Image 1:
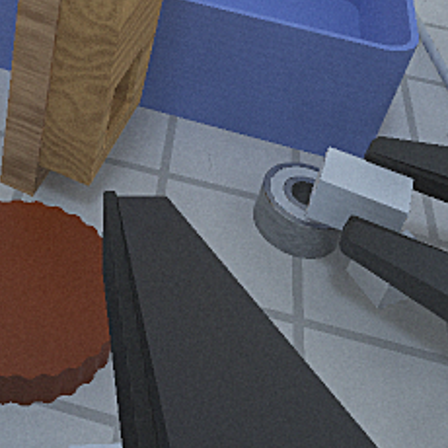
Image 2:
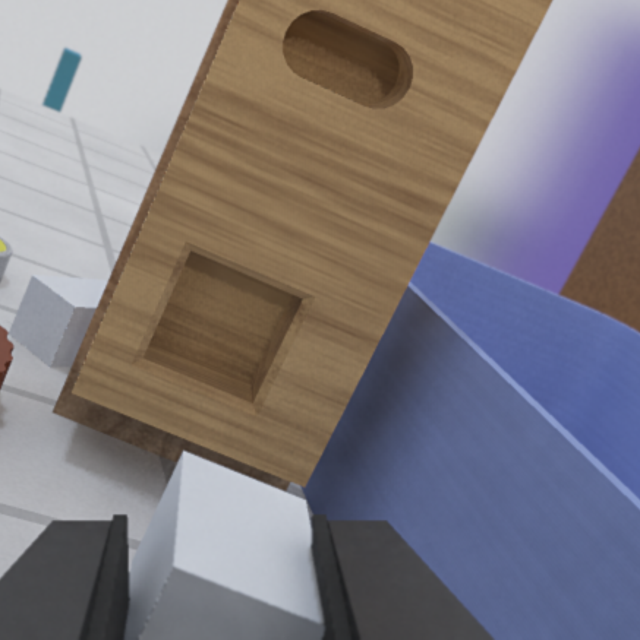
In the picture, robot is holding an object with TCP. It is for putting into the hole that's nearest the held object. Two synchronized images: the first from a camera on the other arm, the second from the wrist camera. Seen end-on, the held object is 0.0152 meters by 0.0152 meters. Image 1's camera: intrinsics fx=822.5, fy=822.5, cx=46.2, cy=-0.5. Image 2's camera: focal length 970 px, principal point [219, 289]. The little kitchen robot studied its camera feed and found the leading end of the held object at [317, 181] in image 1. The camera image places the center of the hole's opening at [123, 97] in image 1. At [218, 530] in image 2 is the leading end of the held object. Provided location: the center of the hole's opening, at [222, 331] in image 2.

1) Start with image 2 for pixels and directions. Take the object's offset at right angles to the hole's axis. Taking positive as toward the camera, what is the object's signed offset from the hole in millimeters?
-4.6 mm
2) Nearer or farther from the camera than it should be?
farther
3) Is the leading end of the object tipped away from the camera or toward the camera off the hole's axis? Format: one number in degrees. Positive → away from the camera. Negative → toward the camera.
0
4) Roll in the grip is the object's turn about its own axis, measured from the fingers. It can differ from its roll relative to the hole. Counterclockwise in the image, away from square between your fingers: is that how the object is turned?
No
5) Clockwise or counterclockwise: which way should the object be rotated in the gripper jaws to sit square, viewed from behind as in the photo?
Counterclockwise
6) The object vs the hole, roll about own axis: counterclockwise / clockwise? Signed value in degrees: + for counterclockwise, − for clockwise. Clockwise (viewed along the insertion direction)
0
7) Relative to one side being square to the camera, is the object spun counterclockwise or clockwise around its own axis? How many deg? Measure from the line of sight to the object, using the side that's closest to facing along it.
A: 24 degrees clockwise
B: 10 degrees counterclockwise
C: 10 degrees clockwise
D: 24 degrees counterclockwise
A
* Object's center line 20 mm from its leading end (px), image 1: [386, 207]
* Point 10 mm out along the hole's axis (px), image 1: [153, 108]
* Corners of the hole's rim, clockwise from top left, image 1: [140, 52], [129, 103], [105, 143], [115, 90]
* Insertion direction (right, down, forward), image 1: [-0.90, -0.32, 0.30]
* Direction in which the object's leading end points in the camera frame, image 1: [-0.90, -0.32, 0.30]
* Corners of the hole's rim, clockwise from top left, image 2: [190, 252], [303, 301], [253, 406], [142, 361]
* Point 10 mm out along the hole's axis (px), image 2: [222, 349]
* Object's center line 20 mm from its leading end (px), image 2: [217, 635]
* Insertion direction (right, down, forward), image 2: [0.00, -0.26, 0.97]
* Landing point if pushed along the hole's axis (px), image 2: [218, 355]
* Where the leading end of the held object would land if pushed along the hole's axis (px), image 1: [122, 105]
